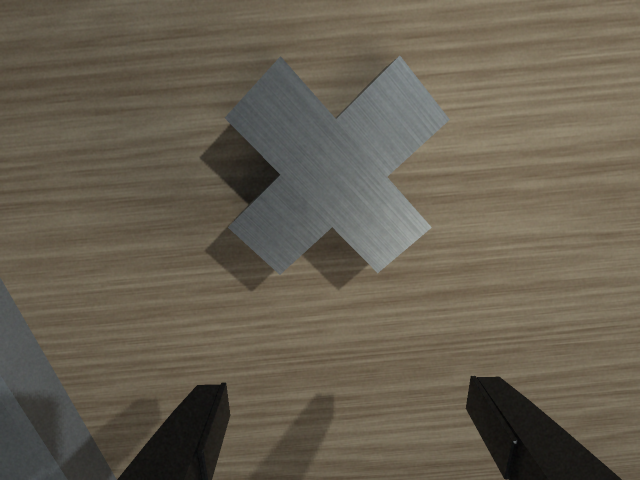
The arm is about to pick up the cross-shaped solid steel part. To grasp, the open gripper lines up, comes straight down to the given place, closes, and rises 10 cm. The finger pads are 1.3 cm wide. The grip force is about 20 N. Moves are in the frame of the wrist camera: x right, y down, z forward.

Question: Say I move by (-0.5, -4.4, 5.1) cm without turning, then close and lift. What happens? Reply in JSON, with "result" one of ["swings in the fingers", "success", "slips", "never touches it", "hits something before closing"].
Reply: {"result": "slips"}
